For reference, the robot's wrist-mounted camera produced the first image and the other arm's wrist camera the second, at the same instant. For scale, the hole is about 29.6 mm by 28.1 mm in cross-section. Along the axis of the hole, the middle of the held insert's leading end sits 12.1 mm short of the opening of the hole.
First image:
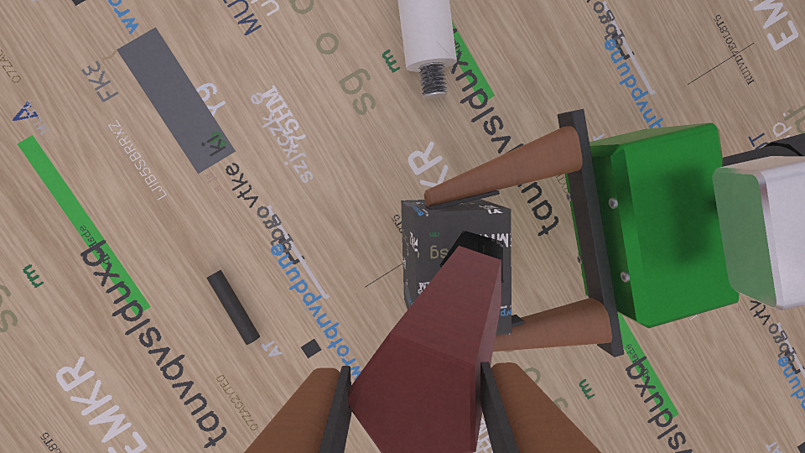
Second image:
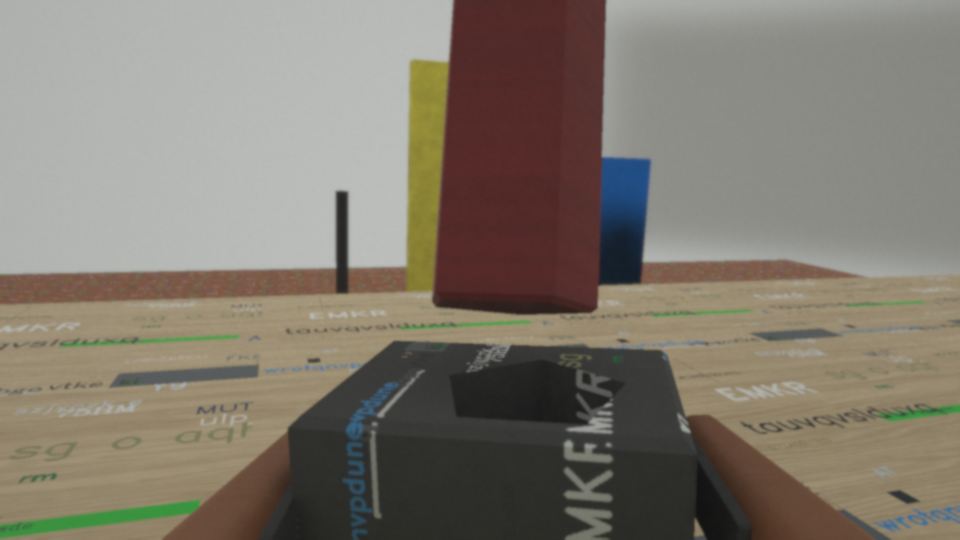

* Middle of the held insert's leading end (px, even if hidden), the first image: [470, 280]
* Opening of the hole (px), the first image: [474, 263]
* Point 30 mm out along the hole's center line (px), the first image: [492, 279]
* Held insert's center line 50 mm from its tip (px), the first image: [454, 315]
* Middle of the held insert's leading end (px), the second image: [507, 307]
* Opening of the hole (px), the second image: [531, 389]
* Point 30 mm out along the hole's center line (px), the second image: [529, 199]
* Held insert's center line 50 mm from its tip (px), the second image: [521, 26]
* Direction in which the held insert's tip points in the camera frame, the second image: [-0.06, 0.99, -0.16]
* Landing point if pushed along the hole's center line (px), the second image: [508, 378]
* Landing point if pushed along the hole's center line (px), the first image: [464, 274]

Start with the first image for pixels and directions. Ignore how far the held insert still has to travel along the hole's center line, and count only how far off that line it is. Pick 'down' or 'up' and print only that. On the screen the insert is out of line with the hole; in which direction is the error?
down

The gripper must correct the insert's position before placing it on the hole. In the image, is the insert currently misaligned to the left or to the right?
To the left

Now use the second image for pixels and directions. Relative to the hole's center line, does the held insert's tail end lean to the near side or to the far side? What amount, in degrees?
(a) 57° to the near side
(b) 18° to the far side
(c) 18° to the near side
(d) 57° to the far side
b

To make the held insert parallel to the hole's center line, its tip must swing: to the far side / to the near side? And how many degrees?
Far side, 18°

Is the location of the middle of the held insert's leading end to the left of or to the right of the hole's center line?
Left

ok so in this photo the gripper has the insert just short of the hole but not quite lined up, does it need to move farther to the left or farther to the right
farther to the right

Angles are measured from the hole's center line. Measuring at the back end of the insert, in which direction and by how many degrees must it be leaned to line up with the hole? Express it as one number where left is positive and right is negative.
+4°

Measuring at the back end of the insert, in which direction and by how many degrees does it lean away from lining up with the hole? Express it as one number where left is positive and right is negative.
-4°
